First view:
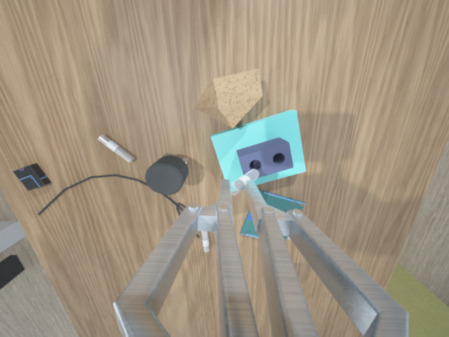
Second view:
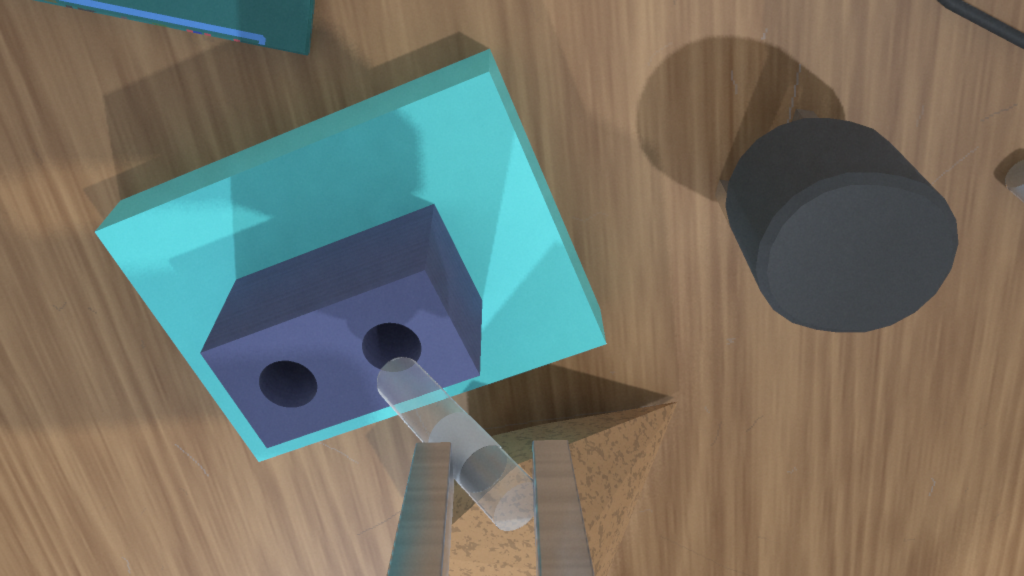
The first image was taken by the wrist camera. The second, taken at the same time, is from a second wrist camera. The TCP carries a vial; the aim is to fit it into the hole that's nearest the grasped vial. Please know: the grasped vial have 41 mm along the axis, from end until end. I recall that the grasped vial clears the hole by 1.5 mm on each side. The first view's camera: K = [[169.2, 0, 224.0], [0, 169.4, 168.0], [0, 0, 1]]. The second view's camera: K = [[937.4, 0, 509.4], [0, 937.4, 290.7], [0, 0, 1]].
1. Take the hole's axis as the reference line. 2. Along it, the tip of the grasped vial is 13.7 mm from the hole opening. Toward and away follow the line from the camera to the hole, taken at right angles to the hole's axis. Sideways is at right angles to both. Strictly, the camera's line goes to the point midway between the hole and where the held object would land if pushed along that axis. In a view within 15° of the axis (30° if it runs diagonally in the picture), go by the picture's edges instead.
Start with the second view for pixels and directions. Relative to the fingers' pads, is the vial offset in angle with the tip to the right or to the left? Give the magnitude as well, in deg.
32 degrees left

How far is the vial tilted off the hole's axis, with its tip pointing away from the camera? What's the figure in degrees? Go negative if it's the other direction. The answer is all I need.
8

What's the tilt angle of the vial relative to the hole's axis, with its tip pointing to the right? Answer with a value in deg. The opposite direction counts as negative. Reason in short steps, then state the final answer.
Tip at x=396, y=376
30 mm back along its center line: x=481, y=467
If it were straight, that would be at x=377, y=490
The difference has a component of 99.2 px to the right
At about 6.38 px/mm, that's 99.2 / 6.38 = 15.5 mm
Its back end leans asin(15.5 / 30) = 31° that way, so its tip points to the left
Answer: -31

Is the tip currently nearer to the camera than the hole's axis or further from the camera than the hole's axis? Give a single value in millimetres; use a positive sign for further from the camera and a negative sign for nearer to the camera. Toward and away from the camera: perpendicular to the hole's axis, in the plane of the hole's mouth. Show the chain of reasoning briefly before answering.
The second view: tip at x=396, y=376, hole at x=391, y=347
The first view: tip at x=254, y=173, hole at x=255, y=165
Let g be the gap along the axis, d the offset away from the second view's camera, and s the offset to the right in the second view
s ≈ 1.8 mm
In the second view it looks 5.0 mm out along the axis: 0.57 g + 0.82 d - 0.01 s = 5.0
In the first view it looks 5.9 mm out along the axis: 0.37 g - 0.63 d - 0.69 s = 5.9
Solving: g = 13.6 mm, d = -3.3 mm
Answer: -3.3

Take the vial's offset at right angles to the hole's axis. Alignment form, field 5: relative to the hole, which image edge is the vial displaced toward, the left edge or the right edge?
Right edge

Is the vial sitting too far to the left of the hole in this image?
No
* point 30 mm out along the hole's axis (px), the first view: x=262, y=177
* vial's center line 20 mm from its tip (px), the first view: x=245, y=180
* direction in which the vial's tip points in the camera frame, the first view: [0.52, -0.26, 0.81]
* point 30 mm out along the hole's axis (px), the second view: x=374, y=447
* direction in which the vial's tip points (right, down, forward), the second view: [-0.54, -0.41, 0.73]
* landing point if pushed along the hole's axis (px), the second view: x=403, y=335
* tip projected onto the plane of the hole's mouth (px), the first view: x=252, y=168
